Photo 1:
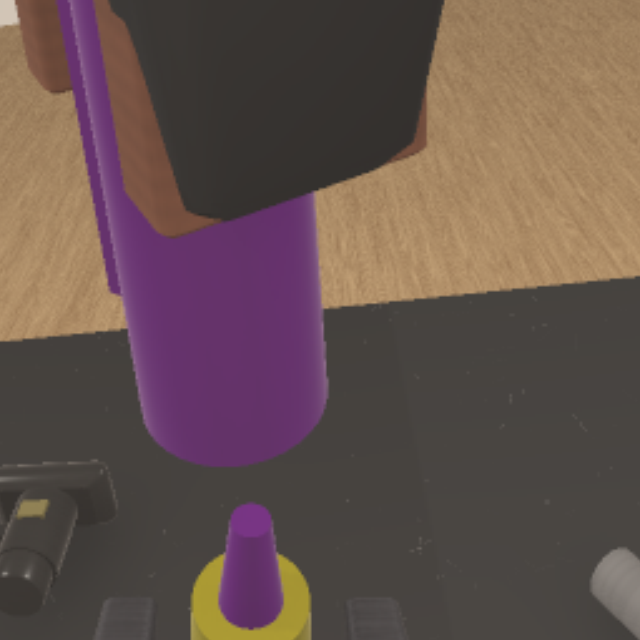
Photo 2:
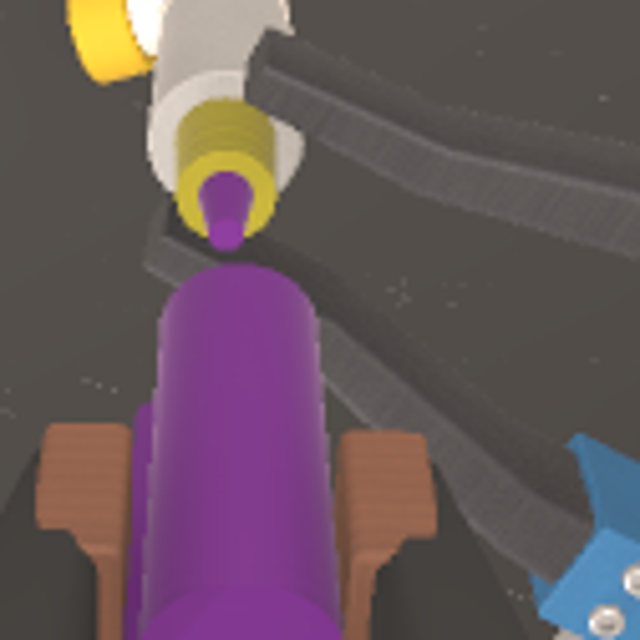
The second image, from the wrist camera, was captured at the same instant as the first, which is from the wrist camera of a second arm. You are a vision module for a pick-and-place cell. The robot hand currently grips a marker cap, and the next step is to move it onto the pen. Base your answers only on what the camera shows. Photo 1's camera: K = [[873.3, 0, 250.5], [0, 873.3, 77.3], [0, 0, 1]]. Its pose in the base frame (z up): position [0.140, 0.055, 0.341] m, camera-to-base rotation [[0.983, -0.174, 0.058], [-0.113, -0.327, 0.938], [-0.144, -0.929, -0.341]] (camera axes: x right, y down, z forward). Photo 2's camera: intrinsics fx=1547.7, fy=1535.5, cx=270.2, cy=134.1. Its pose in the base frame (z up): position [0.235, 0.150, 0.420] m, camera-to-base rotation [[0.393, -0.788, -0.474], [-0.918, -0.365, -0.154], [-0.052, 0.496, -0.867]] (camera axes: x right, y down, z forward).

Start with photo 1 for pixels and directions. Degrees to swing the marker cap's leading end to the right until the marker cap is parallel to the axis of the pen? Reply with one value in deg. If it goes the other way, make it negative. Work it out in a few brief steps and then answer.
Leading end at (234, 394)
10 mm back along its center line: (223, 304)
If it were straight, that would be at (234, 301)
The difference has a component of 10.1 px to the left
At about 11.62 px/mm, that's 10.1 / 11.62 = 0.9 mm
Its tail end leans asin(0.9 / 10) = 5° that way, so its leading end points to the right
Final answer: -5
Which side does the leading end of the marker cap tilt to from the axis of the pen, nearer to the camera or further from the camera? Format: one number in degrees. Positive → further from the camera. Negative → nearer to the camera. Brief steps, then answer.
If it were straight, the marker cap would be seen about 49° from end-on
It's seen about 47° from end-on
Its tail end leans 49 - 47 = 2° nearer to the camera, so its leading end points further from the camera
Final answer: 2
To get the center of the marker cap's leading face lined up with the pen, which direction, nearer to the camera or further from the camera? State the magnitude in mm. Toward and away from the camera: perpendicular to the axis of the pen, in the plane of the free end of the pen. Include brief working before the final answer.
Photo 1: leading end at (234, 394), pen at (250, 520)
Photo 2: leading end at (238, 327), pen at (226, 235)
Let g be the gap along the axis, d the offset away from photo 1's camera, and s the offset to the right in photo 1
s ≈ -1.5 mm
In photo 1 it looks 10.1 mm out along the axis: 0.67 g + 0.74 d + 0.01 s = 10.1
In photo 2 it looks 10.0 mm out along the axis: 0.45 g - 0.43 d - 0.78 s = 10.0
Solving: g = 17.5 mm, d = -2.2 mm
Final answer: Further, 2.2 mm
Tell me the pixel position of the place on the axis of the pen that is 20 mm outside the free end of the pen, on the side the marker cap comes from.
(250, 355)
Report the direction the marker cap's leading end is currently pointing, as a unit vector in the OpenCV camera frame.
[0.09, 0.92, 0.39]
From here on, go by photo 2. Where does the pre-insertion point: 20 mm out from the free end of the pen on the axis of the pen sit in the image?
(226, 320)
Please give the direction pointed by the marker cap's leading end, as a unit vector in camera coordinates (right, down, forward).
[-0.02, -0.48, 0.88]
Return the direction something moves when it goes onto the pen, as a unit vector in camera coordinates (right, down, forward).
[-0.03, -0.39, 0.92]
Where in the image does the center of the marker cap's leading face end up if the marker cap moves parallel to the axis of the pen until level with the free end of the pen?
(237, 253)
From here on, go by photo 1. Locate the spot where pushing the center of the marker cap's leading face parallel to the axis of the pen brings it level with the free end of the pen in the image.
(235, 539)
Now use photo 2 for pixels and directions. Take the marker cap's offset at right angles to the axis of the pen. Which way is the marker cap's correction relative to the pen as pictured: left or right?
Left
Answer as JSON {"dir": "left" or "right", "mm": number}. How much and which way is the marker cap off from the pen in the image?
{"dir": "right", "mm": 1.3}
